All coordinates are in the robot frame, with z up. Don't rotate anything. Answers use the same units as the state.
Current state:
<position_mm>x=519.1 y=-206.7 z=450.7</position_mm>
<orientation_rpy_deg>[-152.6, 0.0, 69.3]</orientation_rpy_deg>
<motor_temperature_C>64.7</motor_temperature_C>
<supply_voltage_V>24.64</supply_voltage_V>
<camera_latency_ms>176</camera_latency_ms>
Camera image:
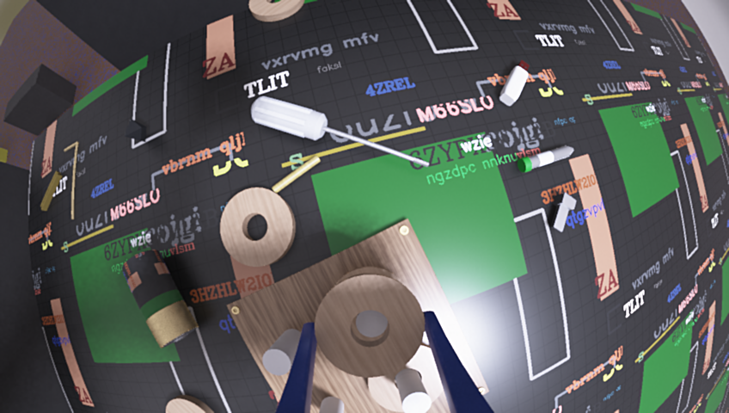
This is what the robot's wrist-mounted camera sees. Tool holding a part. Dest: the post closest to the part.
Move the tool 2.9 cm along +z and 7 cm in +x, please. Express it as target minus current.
x=70.0 y=0.0 z=29.0
